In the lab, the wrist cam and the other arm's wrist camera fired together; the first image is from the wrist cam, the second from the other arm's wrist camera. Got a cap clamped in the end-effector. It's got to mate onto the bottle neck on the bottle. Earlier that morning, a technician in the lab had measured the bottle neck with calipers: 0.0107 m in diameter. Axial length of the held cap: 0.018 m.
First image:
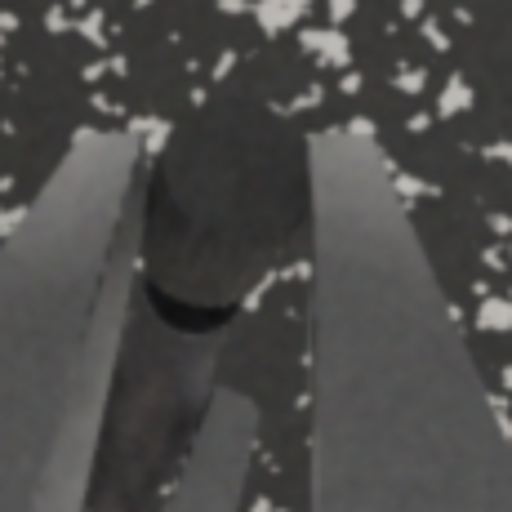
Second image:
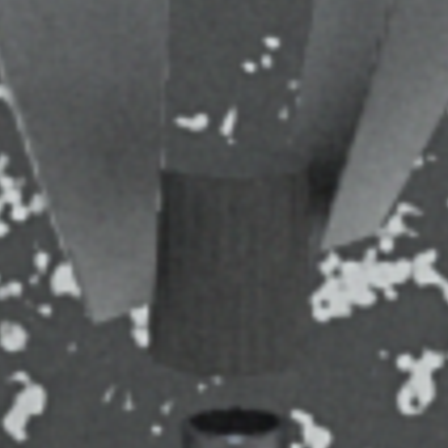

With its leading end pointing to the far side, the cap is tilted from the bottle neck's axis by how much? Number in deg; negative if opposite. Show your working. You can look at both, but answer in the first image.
If it were straight, the cap would be seen about 30° from end-on
It's seen about 25° from end-on
Its rear end leans 30 - 25 = 5° to the near side, so its leading end points to the far side
Answer: 5
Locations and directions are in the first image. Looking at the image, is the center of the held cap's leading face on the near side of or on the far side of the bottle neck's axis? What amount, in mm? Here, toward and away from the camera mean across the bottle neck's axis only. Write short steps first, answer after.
The first image: leading end at [205, 240], bottle neck at [192, 290]
The second image: leading end at [227, 351], bottle neck at [235, 421]
Let g be the gap along the axis, d the offset away from the first image's camera, and s the offset to the right in the first image
s ≈ -0.8 mm
In the first image it looks 5.3 mm out along the axis: 0.46 g + 0.89 d = 5.3
In the second image it looks 6.6 mm out along the axis: 0.96 g + 0.29 d - 0.01 s = 6.6
Solving: g = 6.0 mm, d = 2.9 mm
Answer: Far side, 2.9 mm
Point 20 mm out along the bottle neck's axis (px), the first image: [231, 201]
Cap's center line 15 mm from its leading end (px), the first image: [234, 179]
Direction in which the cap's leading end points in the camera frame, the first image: [-0.24, 0.42, 0.88]
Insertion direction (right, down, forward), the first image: [-0.24, 0.48, 0.84]
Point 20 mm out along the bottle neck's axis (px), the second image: [232, 205]
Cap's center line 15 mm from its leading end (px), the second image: [227, 190]
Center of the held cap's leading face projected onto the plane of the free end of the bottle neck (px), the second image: [228, 413]
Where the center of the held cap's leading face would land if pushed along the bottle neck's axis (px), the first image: [195, 265]
